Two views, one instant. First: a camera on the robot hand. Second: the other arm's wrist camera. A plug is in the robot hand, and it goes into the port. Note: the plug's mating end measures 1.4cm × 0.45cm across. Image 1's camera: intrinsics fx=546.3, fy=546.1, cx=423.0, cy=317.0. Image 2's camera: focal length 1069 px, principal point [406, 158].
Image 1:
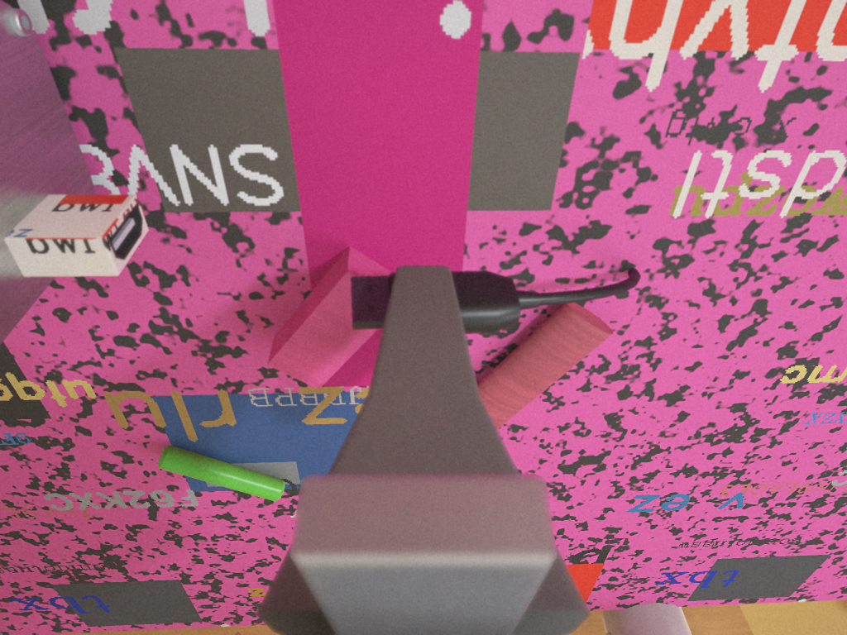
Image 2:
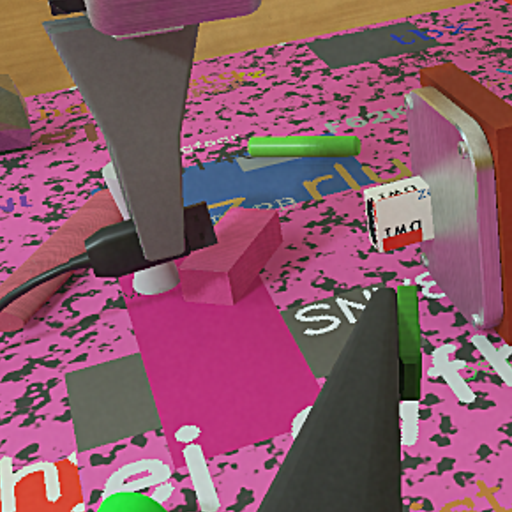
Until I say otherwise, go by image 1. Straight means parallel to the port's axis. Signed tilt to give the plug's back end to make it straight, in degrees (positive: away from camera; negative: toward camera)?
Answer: -5°
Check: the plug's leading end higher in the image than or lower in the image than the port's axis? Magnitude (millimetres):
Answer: lower, 16.2 mm
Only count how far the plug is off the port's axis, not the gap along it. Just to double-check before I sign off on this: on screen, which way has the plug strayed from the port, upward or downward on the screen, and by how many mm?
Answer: Downward, 16.2 mm
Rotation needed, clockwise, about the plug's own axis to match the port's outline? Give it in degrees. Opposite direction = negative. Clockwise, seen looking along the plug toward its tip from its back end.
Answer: +10
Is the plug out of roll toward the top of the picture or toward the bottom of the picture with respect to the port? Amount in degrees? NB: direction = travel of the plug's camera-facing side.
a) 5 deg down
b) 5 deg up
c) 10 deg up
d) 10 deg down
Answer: d
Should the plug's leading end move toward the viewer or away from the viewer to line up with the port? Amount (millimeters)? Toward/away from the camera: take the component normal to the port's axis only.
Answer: toward, 3.1 mm
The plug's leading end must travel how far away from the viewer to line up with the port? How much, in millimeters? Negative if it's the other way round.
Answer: -3.1
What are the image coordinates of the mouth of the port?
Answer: [128, 233]
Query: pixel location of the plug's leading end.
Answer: [351, 305]
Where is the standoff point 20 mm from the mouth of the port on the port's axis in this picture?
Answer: [222, 233]
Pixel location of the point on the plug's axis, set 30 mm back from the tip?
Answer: [478, 301]
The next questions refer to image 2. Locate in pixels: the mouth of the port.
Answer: [371, 221]
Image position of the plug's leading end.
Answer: [211, 221]
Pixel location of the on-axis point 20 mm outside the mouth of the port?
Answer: [311, 237]
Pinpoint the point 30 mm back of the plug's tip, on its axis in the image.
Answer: [117, 250]
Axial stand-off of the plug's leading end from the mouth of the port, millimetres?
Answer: 47.7 mm
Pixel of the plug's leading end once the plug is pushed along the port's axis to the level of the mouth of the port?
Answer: [353, 184]
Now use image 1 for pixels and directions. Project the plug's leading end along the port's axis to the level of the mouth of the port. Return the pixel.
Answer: [139, 307]
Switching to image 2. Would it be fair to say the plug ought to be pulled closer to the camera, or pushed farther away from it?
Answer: pulled
